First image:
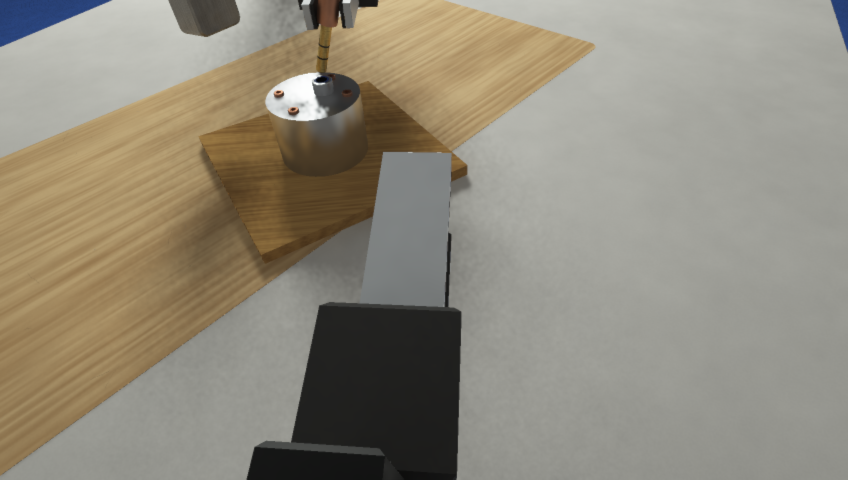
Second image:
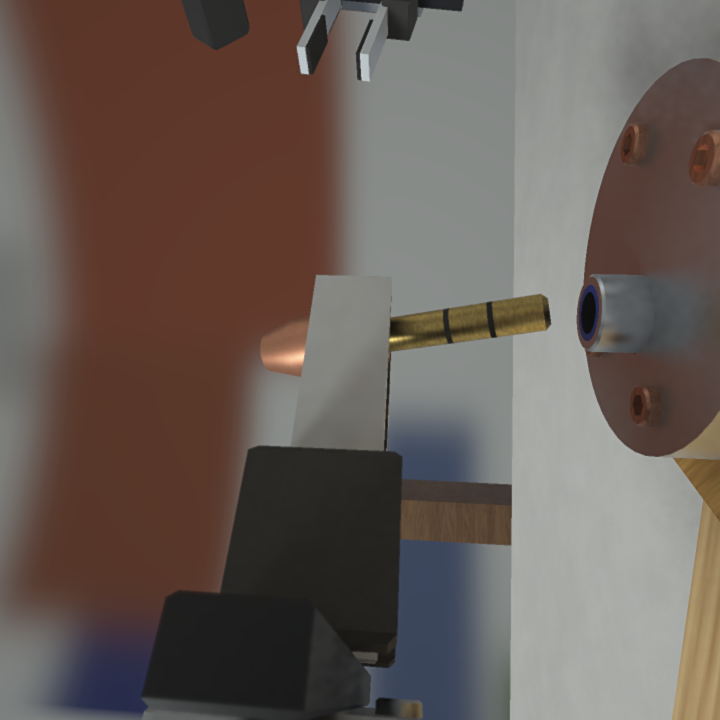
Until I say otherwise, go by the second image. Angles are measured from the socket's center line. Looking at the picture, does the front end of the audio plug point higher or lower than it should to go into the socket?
higher
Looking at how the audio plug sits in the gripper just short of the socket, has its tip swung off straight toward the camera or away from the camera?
Its tip has swung 14° toward the camera.
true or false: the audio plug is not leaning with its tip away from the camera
true
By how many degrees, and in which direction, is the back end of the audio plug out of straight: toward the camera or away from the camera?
14°, away from the camera
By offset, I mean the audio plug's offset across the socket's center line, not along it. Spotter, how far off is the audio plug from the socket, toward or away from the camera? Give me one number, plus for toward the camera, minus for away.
-1.3 mm
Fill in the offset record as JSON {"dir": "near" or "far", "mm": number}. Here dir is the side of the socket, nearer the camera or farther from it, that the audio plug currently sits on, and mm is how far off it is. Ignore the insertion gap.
{"dir": "far", "mm": 1.3}
